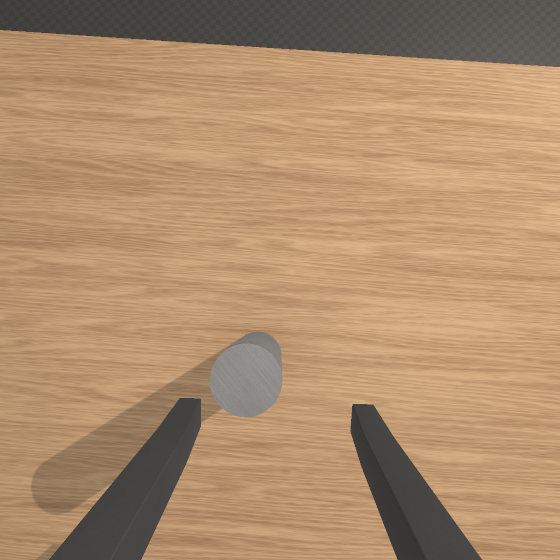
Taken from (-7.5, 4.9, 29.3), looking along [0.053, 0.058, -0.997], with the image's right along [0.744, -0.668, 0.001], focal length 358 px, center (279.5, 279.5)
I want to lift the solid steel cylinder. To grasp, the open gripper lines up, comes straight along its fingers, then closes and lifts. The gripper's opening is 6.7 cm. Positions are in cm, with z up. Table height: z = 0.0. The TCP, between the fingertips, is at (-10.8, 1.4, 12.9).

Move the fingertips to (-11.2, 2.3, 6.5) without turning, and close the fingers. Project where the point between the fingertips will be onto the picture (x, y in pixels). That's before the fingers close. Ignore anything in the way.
(262, 378)

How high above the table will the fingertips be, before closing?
6.5 cm

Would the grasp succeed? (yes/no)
yes

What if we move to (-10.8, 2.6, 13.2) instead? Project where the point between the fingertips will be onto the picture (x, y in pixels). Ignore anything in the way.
(257, 396)

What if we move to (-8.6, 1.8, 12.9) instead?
(307, 375)
